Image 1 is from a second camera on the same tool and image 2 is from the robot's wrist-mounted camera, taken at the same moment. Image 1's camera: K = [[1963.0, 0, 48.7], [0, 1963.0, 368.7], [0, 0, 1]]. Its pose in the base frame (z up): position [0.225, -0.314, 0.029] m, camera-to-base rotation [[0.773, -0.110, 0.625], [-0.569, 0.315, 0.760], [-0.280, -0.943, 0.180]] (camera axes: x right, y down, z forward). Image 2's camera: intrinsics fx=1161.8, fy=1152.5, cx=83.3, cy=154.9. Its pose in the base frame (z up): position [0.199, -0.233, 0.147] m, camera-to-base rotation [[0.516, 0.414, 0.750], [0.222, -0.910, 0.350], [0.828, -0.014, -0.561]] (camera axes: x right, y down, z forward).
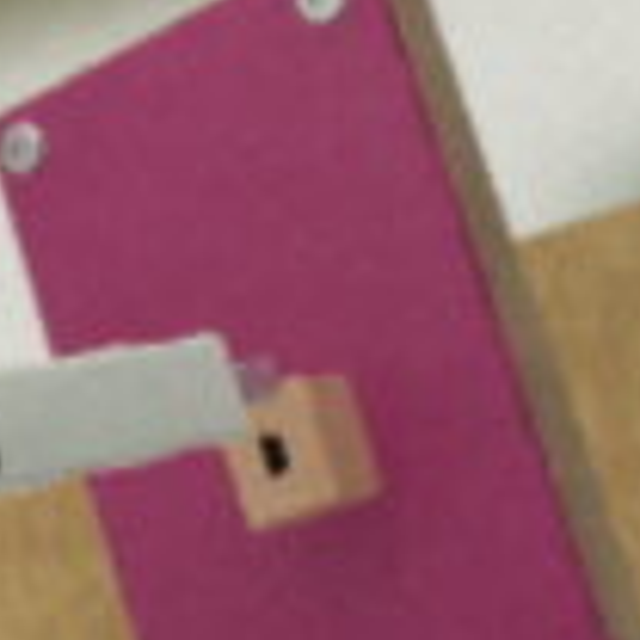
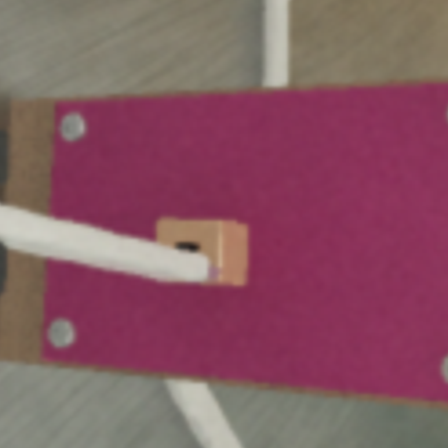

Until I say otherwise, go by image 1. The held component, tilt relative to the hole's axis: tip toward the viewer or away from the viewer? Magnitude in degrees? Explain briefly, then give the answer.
If it were straight, the held component would be seen about 28° from end-on
It's seen about 32° from end-on
Its back end leans 32 - 28 = 4° away from the viewer, so its tip points toward the viewer
Answer: toward, 4 degrees

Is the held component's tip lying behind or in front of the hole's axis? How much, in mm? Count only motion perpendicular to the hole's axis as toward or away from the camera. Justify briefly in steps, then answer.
Image 1: tip at [268, 379], hole at [274, 454]
Image 2: tip at [209, 273], hole at [187, 250]
Let g be the gap along the axis, d the offset away from image 1's camera, and s the offset downward in image 1
s ≈ -7.4 mm
In image 1 it looks -0.1 mm out along the axis: 0.47 g + 0.88 d + 0.04 s = -0.1
In image 2 it looks -4.0 mm out along the axis: 0.49 g - 0.19 d + 0.85 s = -4.0
Solving: g = 3.9 mm, d = -1.9 mm
Answer: in front, 1.9 mm

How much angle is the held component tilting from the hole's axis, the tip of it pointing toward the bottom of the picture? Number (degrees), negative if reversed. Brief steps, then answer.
Tip at [268, 379]
30 mm back along its center line: [86, 414]
If it were straight, that would be at [101, 384]
The difference has a component of 28.6 px toward the bottom of the picture
At about 11.71 px/mm, that's 28.6 / 11.71 = 2.4 mm
Its back end leans asin(2.4 / 30) = 5° that way, so its tip points toward the top of the picture
Answer: -5
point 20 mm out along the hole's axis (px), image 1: [172, 463]
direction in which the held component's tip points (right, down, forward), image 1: [0.61, -0.09, 0.79]
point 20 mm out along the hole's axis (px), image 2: [125, 244]
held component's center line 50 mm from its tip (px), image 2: [12, 229]
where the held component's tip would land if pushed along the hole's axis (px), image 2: [220, 274]
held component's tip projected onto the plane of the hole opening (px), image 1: [287, 378]
